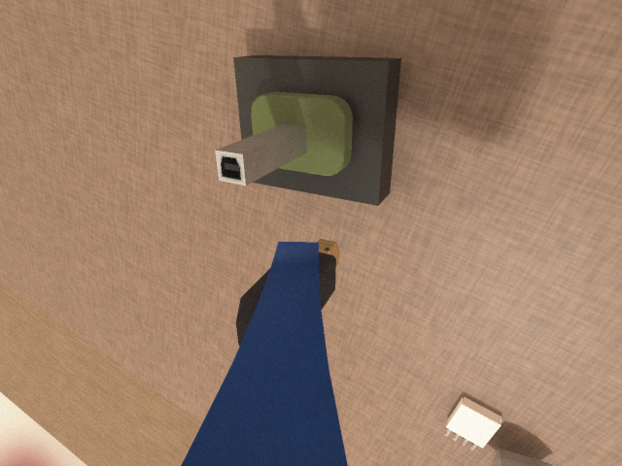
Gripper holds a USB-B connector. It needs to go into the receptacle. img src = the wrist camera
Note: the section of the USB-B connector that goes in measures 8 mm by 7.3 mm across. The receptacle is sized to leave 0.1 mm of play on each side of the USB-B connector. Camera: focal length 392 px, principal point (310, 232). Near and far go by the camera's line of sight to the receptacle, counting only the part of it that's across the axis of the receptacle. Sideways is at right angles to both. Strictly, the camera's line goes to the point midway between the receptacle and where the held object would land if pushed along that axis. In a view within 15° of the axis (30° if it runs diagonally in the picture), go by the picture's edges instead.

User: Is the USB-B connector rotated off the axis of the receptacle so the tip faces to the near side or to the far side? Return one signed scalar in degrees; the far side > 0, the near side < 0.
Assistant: +3
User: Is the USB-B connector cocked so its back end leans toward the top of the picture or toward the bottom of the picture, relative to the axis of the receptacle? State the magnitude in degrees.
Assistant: 2° down
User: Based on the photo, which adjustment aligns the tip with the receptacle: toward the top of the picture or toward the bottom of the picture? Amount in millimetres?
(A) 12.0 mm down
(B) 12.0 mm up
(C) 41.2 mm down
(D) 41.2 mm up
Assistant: D
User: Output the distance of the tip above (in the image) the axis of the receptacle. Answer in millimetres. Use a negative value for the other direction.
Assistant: -41.2
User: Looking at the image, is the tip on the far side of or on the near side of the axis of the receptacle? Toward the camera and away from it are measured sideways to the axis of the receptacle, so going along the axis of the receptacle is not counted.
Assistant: near side
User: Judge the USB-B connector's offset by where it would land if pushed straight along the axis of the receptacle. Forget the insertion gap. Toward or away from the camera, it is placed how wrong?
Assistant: Too much toward the camera
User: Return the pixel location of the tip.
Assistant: (328, 249)
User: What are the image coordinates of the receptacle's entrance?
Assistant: (230, 167)
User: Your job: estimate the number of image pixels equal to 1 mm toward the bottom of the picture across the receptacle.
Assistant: 2.9
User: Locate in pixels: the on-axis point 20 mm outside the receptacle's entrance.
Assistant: (189, 186)
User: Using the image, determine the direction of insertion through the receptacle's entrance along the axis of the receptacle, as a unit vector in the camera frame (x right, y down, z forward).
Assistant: [0.47, -0.42, 0.78]
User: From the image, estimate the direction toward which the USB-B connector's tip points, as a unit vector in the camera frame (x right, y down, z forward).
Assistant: [0.41, -0.43, 0.80]
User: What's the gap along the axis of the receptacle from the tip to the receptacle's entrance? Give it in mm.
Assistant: 1.7 mm
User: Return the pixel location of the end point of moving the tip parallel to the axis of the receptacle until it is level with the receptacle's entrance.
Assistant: (330, 247)
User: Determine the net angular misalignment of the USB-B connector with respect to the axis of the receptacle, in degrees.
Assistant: 3
